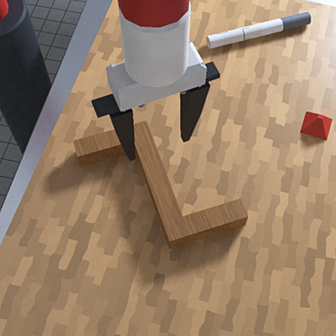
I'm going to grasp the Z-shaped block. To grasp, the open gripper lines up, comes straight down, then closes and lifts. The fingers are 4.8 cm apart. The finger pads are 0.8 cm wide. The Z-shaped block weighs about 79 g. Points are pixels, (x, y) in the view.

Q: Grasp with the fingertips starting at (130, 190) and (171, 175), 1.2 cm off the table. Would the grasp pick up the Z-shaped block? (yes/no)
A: yes
